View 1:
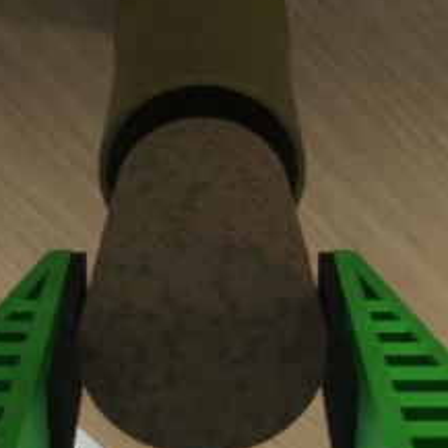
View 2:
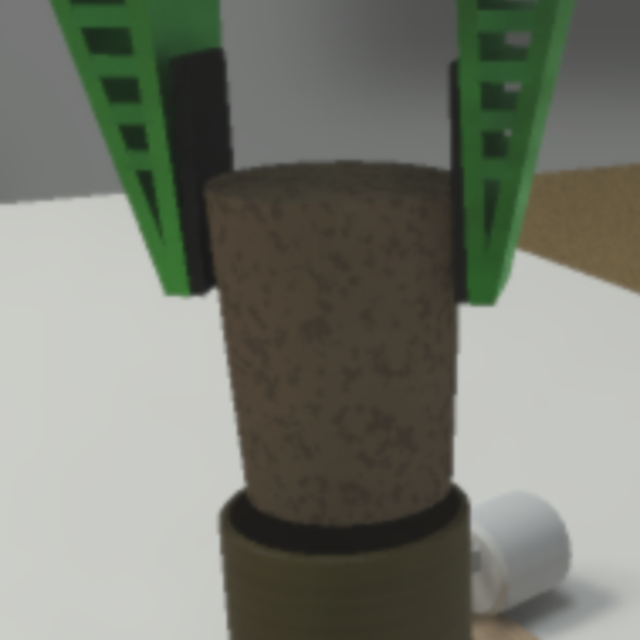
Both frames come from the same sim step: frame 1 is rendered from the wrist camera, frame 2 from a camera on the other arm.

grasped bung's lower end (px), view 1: (202, 197)
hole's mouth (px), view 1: (202, 173)
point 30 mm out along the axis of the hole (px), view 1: (202, 279)
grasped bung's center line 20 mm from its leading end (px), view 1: (202, 266)
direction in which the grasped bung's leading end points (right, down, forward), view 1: [0.00, -0.31, 0.95]
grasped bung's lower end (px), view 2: (350, 483)
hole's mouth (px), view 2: (345, 505)
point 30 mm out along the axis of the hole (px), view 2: (333, 277)
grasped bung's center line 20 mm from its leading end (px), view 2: (343, 336)
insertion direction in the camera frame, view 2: [-0.01, 0.94, 0.35]
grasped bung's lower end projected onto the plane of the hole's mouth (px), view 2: (351, 496)
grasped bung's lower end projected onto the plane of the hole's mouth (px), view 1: (202, 191)
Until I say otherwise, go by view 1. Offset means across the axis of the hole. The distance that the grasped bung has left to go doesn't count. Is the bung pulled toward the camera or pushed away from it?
pushed
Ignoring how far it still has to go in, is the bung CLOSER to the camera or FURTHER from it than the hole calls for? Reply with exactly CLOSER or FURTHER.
FURTHER
